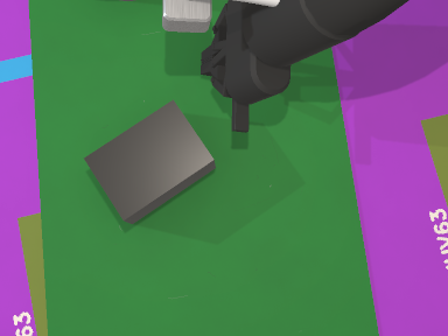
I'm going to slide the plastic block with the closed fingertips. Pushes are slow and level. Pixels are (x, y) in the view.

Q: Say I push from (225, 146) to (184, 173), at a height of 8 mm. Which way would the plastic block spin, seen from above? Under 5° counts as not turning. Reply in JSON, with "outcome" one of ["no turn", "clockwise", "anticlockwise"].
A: {"outcome": "clockwise"}
